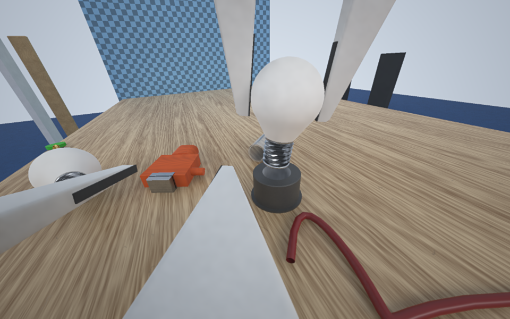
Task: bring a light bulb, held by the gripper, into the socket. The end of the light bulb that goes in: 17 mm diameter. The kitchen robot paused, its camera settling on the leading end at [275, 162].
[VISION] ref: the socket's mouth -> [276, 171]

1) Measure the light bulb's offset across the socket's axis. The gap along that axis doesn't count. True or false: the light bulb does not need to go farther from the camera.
False
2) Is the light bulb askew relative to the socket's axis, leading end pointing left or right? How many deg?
7° left
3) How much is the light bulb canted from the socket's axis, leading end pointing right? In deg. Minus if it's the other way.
-7
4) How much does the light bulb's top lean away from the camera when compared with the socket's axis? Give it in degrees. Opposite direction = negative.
+1
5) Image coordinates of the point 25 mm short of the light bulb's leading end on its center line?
[282, 123]
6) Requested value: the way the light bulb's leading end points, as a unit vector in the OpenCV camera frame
[-0.07, 0.87, 0.48]
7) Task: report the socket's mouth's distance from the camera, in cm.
11.5 cm
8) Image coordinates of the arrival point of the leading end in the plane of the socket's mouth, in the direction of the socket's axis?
[275, 173]
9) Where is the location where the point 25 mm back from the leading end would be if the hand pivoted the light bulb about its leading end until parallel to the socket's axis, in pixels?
[276, 123]
